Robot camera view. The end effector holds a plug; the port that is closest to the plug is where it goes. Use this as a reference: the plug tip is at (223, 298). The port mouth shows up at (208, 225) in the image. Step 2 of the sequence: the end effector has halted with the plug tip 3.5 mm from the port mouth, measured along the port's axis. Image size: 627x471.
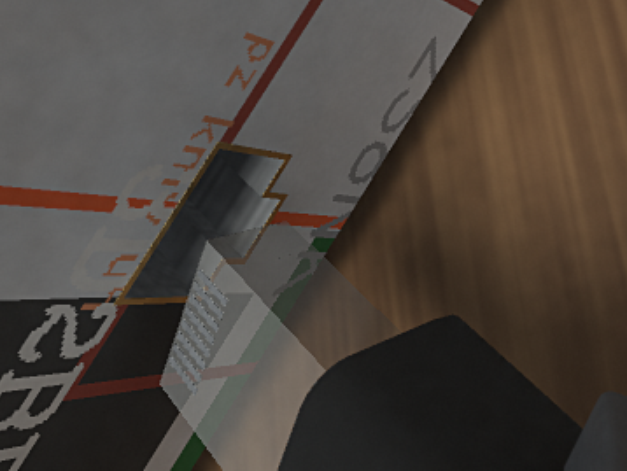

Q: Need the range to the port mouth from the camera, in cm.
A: 6.9 cm
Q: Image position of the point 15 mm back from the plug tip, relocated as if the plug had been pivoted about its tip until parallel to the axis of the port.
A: (355, 448)
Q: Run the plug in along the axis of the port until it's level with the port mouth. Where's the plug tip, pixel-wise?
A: (197, 268)
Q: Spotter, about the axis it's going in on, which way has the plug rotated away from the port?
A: Counterclockwise
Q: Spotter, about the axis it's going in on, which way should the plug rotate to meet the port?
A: Clockwise
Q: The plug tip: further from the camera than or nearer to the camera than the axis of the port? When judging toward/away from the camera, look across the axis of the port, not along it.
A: further
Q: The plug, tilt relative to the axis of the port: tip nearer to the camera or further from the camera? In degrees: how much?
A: further, 3.0 deg
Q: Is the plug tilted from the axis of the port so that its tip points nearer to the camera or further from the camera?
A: further
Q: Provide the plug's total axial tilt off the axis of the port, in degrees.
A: 3.0 deg
